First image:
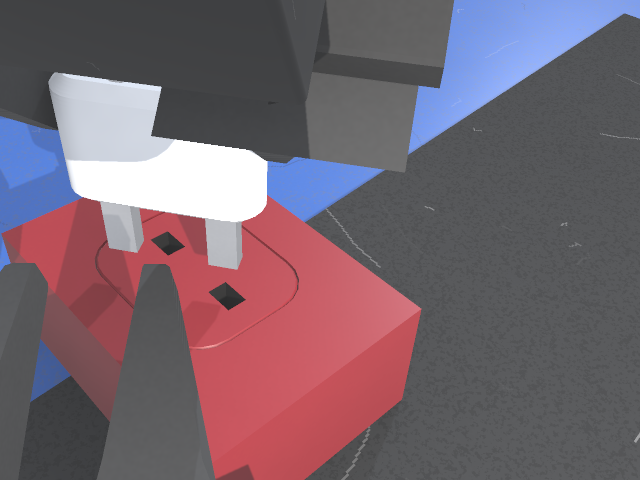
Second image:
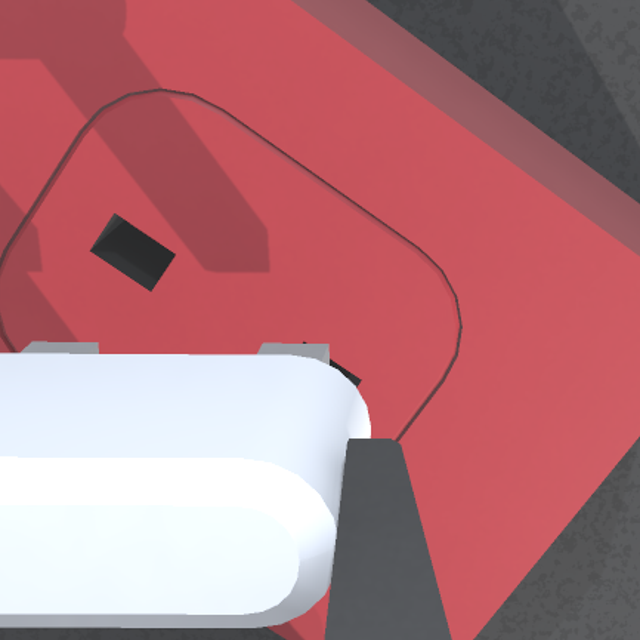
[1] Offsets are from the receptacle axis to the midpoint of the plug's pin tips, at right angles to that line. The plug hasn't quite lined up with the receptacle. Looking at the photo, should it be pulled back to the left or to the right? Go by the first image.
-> It should be pulled back to the right.
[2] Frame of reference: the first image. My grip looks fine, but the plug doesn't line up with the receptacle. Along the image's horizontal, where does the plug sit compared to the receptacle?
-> To the left of it.
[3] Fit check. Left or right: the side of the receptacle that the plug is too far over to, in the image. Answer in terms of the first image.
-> Left
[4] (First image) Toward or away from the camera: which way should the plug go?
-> Away from the camera
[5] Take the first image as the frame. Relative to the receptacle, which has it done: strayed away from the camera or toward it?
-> toward
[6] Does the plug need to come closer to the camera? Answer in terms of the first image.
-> No.
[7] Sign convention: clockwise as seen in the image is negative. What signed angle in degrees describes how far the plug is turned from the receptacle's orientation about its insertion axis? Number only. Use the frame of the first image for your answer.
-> 36
